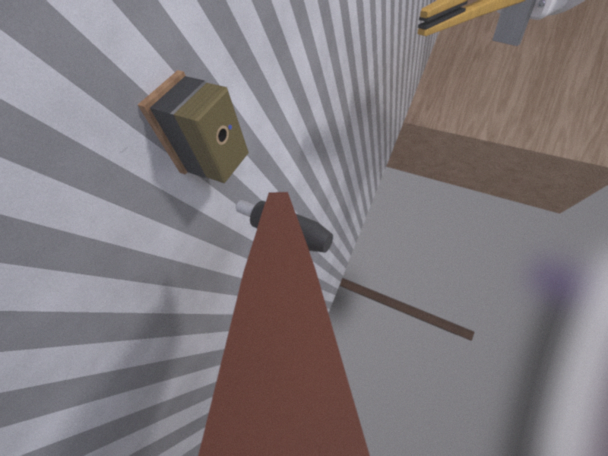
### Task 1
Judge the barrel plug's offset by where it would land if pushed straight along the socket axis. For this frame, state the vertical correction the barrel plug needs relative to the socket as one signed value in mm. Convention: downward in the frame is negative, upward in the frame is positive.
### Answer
+27.1 mm
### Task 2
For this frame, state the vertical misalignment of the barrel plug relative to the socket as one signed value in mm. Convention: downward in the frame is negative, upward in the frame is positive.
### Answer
-27.1 mm
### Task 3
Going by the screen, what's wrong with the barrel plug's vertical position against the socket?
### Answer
It's low
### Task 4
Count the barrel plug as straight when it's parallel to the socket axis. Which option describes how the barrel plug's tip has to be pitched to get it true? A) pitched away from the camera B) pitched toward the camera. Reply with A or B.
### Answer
B
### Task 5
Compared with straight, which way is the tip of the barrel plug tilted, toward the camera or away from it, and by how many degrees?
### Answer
Away from the camera, 5°
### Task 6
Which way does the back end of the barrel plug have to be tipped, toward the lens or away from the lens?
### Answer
Away from the lens
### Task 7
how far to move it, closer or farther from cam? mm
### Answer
farther, 4.9 mm
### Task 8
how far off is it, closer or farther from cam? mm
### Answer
closer, 4.9 mm
